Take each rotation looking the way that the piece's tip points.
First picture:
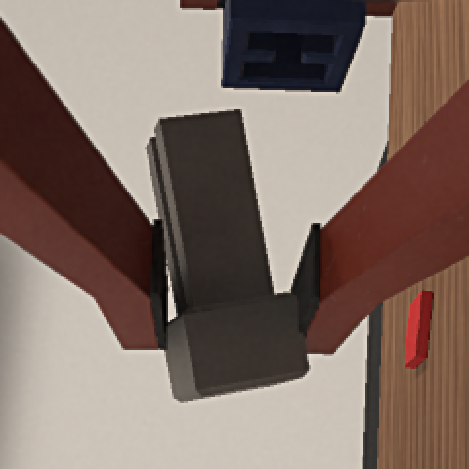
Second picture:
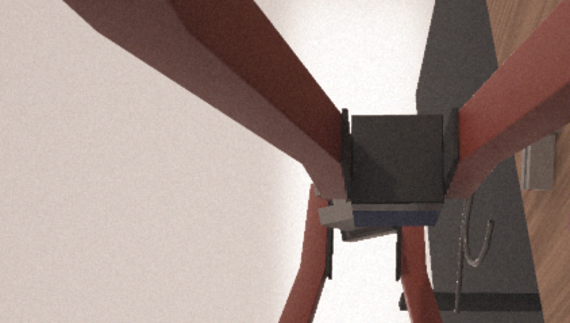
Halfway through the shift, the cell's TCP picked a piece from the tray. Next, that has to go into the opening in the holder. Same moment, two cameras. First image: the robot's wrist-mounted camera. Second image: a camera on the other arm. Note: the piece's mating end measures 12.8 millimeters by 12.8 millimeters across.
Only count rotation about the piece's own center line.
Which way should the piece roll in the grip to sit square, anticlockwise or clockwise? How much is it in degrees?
anticlockwise, 13 deg
